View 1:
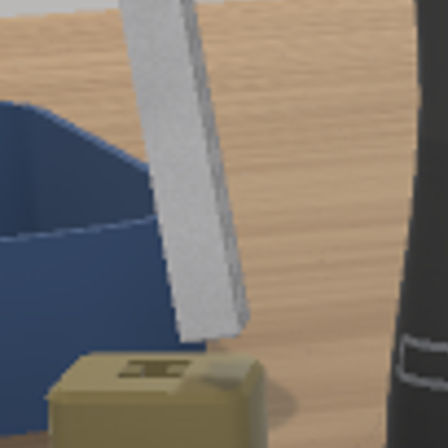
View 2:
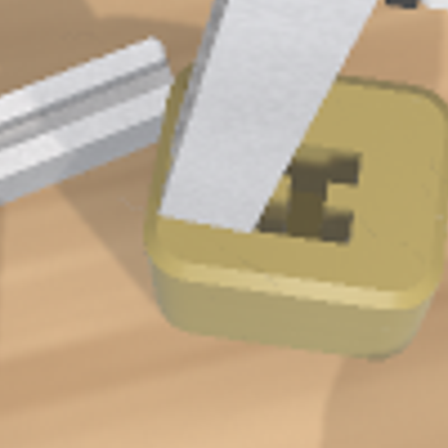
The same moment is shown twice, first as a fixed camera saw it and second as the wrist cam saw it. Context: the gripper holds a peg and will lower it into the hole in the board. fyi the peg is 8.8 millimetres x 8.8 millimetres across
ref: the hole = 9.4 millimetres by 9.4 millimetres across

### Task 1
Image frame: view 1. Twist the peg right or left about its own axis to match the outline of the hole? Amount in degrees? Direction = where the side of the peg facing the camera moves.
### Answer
right, 1 degree

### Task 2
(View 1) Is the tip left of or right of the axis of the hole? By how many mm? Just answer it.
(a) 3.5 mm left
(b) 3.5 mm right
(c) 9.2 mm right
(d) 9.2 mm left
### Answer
c

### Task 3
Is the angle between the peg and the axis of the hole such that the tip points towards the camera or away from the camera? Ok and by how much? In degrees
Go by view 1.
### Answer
towards, 1 degree

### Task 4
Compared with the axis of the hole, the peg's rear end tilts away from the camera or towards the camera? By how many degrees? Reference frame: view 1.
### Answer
away, 1 degree

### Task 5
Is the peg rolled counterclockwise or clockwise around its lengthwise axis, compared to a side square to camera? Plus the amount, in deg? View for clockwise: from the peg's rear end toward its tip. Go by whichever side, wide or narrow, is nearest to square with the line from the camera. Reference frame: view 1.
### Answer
Unclear from this view: somewhere between 20 degrees clockwise and 14 degrees counterclockwise. I'd look again from closer, or from another side.

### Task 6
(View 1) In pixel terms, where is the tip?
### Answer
(216, 333)

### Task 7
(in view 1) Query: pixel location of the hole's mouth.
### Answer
(154, 369)

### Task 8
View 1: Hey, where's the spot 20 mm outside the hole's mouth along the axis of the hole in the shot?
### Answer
(147, 235)

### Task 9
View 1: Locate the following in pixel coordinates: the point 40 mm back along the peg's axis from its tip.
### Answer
(167, 63)

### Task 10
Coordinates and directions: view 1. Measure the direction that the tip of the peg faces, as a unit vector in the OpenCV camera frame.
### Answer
[0.17, 0.96, 0.20]

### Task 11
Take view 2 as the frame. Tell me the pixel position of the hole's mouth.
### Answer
(308, 191)

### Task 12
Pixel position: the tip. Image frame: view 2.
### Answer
(212, 180)

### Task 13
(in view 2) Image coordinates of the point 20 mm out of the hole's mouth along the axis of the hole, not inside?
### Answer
(316, 125)

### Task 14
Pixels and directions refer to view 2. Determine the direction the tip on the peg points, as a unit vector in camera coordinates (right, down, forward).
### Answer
[-0.17, 0.37, 0.91]

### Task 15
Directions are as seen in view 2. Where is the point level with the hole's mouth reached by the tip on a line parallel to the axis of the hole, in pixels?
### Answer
(213, 195)

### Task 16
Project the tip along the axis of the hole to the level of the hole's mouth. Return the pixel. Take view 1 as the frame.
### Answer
(218, 366)

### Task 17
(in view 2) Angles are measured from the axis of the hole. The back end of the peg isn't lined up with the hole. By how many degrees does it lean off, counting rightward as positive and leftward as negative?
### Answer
+7°

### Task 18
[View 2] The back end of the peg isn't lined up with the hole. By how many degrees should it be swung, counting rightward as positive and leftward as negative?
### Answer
-7°
